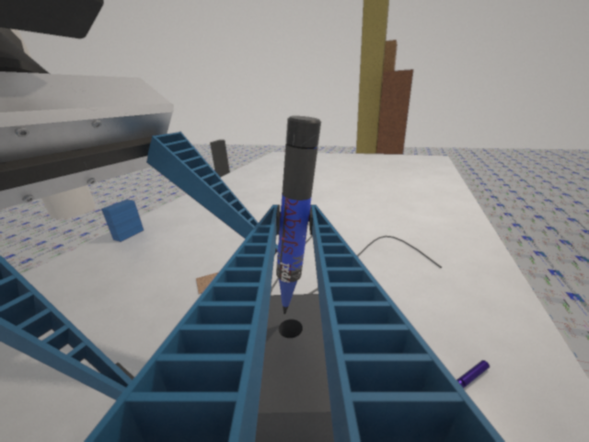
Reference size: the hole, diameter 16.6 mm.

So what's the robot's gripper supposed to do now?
Tilt the held marker's top 8 degrees left and 3 degrees to the far side, pivoting on its lower end. Shift the held marker 0.32 cm right and 0.55 cm to the near side. Then slide it straight in.
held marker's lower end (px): [284, 313]
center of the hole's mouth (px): [290, 328]
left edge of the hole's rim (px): [278, 329]
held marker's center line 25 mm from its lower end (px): [287, 285]
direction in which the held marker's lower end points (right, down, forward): [-0.09, 0.88, 0.46]
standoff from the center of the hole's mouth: 0.84 cm
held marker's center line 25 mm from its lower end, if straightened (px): [282, 284]
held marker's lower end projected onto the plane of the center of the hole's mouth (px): [285, 322]
